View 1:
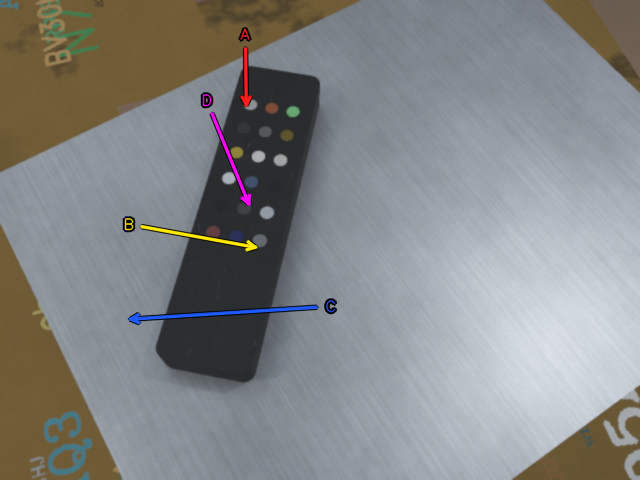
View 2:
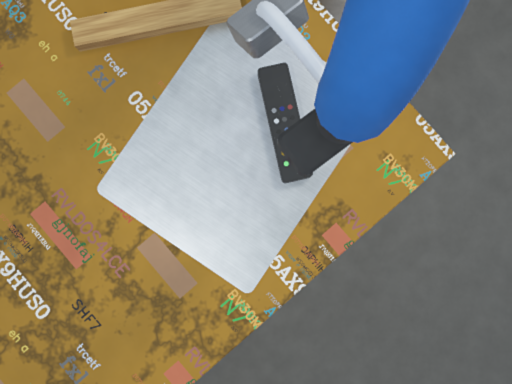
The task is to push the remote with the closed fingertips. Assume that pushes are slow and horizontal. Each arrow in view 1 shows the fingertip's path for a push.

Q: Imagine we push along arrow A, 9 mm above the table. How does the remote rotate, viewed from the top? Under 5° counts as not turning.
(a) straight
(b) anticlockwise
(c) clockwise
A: a
